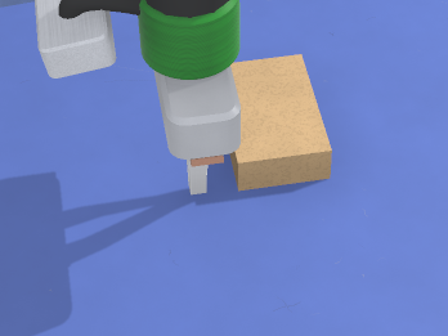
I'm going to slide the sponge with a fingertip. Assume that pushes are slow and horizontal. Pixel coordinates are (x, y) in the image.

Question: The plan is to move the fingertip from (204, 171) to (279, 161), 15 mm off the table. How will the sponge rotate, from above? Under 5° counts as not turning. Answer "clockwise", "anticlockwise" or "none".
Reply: anticlockwise
